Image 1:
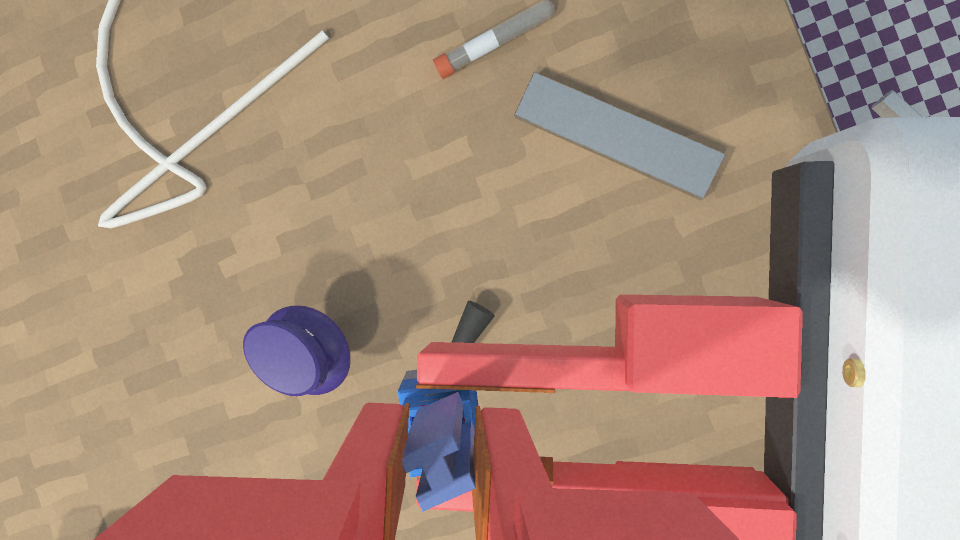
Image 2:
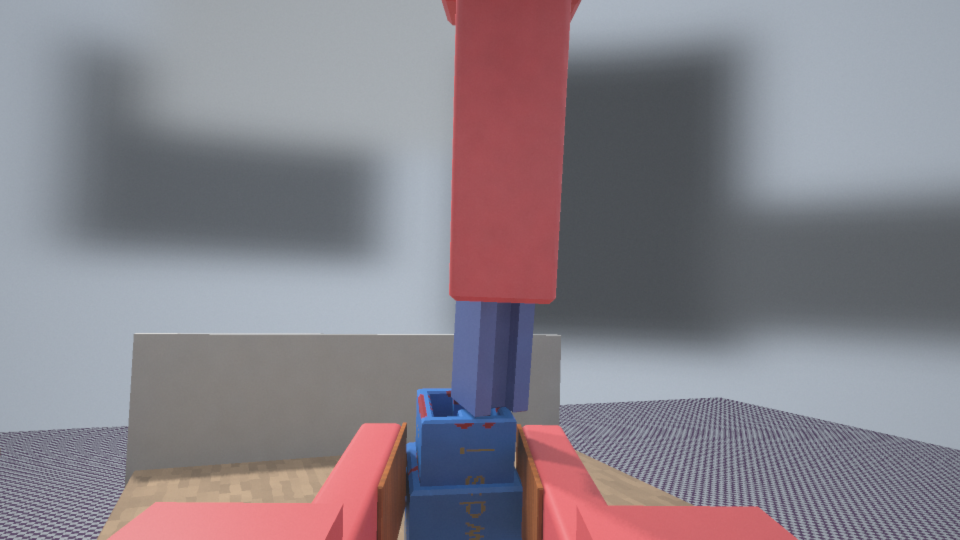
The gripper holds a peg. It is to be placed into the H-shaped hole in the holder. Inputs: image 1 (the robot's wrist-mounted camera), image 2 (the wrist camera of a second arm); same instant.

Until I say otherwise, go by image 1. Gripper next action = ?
Roll the peg 17° clockwise, as seen from its back end. Move the peg 1.0 mm to the left and 3.8 mm away from the viewer. Then push it straight in.
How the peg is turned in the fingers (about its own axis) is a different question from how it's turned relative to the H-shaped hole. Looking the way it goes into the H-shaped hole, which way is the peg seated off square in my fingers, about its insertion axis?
Counterclockwise
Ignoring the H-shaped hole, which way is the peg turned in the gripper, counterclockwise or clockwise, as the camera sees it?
It's turned counterclockwise in the gripper.
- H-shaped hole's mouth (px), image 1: (440, 439)
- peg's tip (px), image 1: (446, 420)
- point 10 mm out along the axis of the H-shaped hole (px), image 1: (438, 456)
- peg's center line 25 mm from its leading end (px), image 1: (439, 464)
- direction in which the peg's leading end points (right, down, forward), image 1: [-0.01, -0.01, 1.00]
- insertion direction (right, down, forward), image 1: [-0.03, -0.02, 1.00]
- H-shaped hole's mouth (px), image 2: (463, 402)
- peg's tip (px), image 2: (488, 404)
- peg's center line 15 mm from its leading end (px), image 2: (494, 307)
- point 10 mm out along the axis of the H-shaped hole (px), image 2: (466, 339)
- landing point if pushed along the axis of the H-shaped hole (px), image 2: (488, 406)
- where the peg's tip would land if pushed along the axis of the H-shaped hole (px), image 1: (446, 420)
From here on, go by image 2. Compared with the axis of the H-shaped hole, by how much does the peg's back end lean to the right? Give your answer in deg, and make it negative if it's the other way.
1
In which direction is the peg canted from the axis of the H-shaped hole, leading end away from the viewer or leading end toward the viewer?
toward
